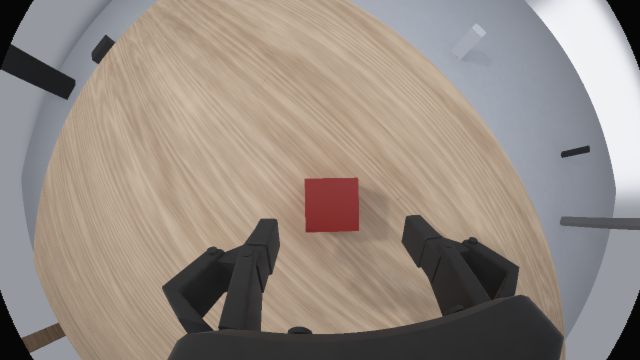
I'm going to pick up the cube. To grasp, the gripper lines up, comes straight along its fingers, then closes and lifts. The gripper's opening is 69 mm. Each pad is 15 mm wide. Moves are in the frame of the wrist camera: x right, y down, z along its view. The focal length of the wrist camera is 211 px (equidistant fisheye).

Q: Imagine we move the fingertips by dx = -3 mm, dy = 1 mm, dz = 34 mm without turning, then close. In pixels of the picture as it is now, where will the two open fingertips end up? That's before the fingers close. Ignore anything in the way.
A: [284, 223] and [381, 221]

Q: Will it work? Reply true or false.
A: true

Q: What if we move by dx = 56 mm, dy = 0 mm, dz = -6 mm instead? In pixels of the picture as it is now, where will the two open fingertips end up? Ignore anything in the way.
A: [385, 235] and [481, 224]
